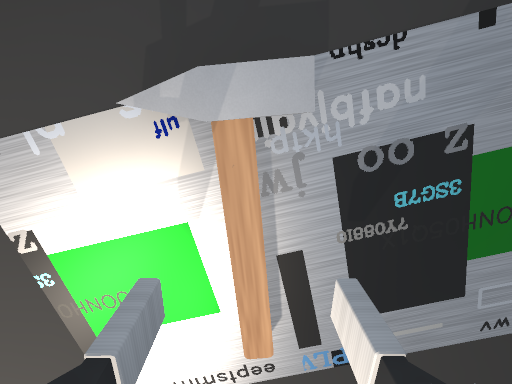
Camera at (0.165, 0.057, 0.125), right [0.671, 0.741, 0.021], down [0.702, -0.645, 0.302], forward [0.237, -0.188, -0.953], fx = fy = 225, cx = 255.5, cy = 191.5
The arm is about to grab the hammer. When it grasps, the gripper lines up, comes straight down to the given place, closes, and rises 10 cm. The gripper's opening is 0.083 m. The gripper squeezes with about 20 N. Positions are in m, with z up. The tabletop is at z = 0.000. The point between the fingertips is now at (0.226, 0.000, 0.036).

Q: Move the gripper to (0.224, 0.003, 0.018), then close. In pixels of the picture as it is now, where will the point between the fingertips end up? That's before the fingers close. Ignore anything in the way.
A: (250, 270)

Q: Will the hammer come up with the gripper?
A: No.

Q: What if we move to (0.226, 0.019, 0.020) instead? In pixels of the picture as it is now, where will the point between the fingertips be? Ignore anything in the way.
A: (274, 257)

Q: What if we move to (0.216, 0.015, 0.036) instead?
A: (257, 268)

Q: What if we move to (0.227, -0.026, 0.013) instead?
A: (218, 295)

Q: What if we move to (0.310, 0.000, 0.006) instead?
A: (330, 337)
